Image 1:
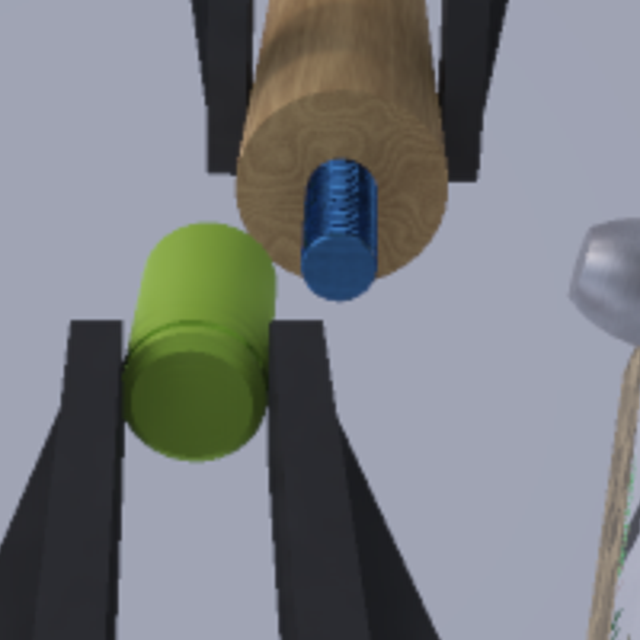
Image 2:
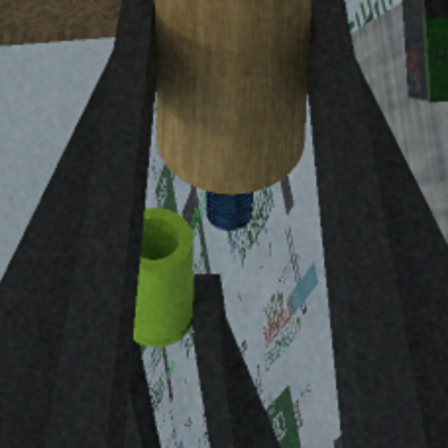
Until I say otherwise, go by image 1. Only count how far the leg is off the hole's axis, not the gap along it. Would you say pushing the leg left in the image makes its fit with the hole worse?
No
